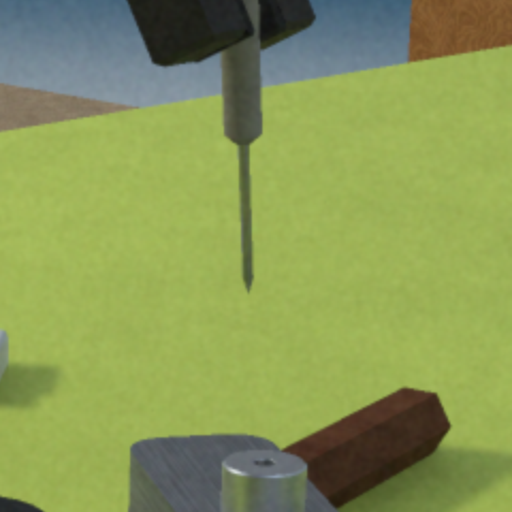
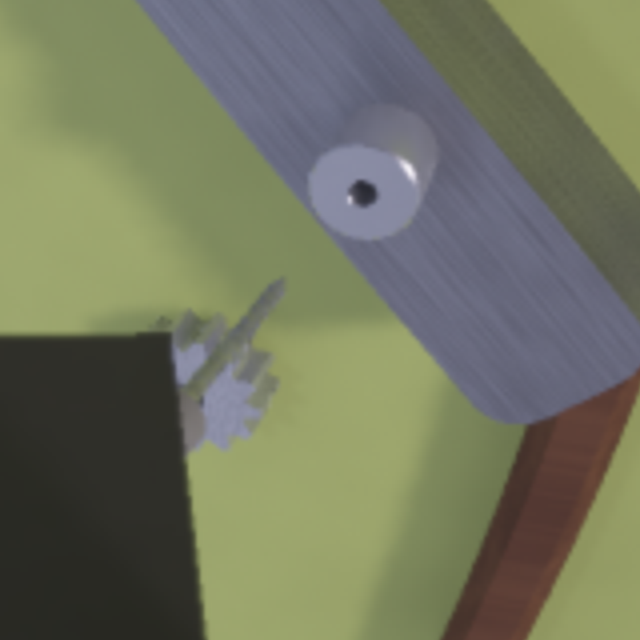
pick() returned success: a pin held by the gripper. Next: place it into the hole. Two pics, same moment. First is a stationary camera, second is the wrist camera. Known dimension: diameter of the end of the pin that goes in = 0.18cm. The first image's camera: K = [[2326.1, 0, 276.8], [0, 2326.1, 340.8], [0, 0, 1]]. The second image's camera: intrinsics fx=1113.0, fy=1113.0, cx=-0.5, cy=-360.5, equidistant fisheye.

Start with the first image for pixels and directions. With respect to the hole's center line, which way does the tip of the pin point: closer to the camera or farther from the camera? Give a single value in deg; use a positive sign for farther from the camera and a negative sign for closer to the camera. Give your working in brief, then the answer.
If it were straight, the pin would be seen about 76° from end-on
It's seen about 68° from end-on
Its rear end leans 76 - 68 = 8° closer to the camera, so its tip points farther from the camera
=> 8

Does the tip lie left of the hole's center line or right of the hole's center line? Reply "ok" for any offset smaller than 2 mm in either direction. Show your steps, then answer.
Tip at (248, 293), hole at (264, 462)
Gap along the axis ≈ 31.8 mm
Pushed straight in, it lands at (241, 475)
Its miss has a component of 23.0 px left
Scale that way ≈ 5.87 px/mm
Offset = 23.0 / 5.87 = 3.9 mm
=> left

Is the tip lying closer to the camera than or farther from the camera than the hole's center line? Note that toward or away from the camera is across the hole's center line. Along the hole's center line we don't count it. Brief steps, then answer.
The first image: tip at (248, 293), hole at (264, 462)
The second image: tip at (285, 278), hole at (362, 193)
Let g be the gap along the axis, d the offset away from the first image's camera, and s the offset to the right in the first image
s ≈ -3.9 mm
In the first image it looks 27.8 mm out along the axis: 0.95 g + 0.31 d = 27.8
In the second image it looks -2.7 mm across the axis (right is positive): 0.71 d - 0.71 s = -2.7
Solving: g = 31.8 mm, d = -7.7 mm
=> closer

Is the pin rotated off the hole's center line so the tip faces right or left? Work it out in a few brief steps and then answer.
Tip at (248, 293)
30 mm back along its center line: (242, 119)
If it were straight, that would be at (255, 113)
The difference has a component of 12.4 px left
At about 6.22 px/mm, that's 12.4 / 6.22 = 2.0 mm
Its rear end leans asin(2.0 / 30) = 4° that way, so its tip points right
=> right

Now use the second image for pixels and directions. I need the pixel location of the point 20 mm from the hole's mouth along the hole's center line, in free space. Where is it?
(314, 281)

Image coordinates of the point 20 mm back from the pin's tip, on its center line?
(207, 373)

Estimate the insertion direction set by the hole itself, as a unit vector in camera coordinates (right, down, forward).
[0.53, -0.07, 0.84]

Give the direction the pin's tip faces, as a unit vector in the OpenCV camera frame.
[0.53, 0.09, 0.84]

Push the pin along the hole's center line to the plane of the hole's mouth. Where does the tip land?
(369, 135)

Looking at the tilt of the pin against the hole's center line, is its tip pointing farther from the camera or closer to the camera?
farther

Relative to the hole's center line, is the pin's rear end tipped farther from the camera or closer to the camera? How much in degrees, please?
closer, 8°
